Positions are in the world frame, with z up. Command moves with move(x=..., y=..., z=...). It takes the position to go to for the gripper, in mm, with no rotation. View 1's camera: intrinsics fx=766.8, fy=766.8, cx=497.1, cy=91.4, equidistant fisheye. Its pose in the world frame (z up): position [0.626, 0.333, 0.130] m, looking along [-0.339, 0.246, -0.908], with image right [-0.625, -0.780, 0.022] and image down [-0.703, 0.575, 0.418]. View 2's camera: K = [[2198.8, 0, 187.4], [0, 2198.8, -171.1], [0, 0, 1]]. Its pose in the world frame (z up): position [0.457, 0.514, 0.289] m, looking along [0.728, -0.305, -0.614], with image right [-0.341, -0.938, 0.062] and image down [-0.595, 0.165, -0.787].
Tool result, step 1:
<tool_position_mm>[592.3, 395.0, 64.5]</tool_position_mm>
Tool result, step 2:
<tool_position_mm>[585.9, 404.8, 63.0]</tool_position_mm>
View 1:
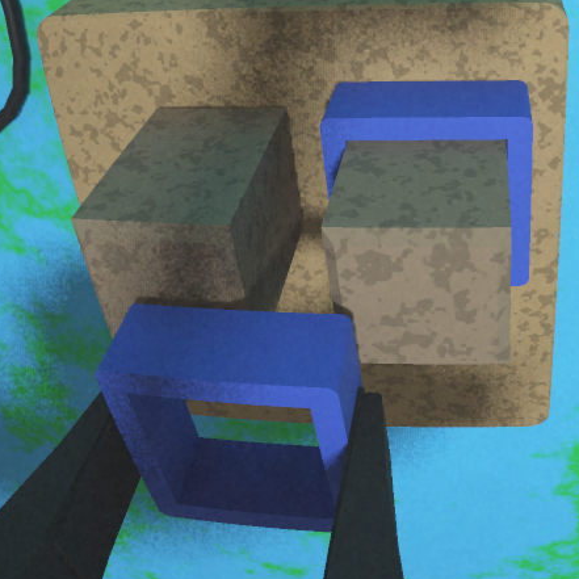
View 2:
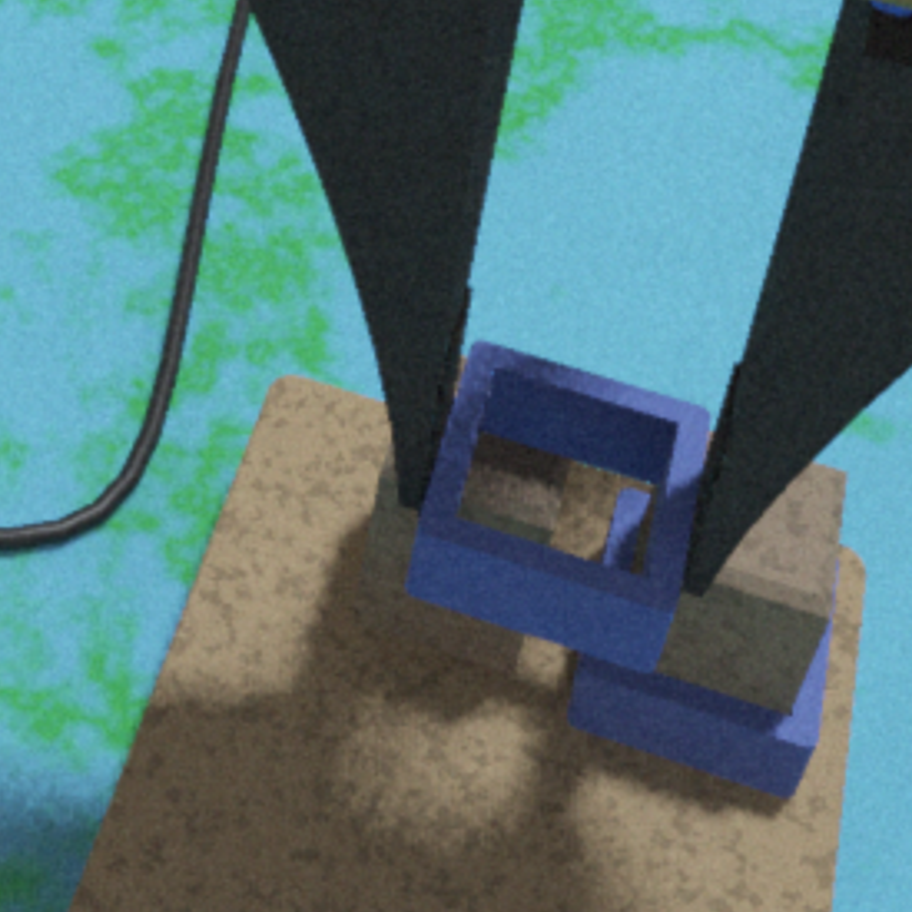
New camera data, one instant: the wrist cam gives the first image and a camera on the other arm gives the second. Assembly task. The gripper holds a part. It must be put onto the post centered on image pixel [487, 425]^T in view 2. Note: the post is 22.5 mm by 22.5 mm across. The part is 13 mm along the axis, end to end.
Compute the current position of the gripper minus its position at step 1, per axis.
[-6.4, 9.8, -1.5]
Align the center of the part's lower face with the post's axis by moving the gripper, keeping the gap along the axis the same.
move(x=603.7, y=404.5, z=63.0)
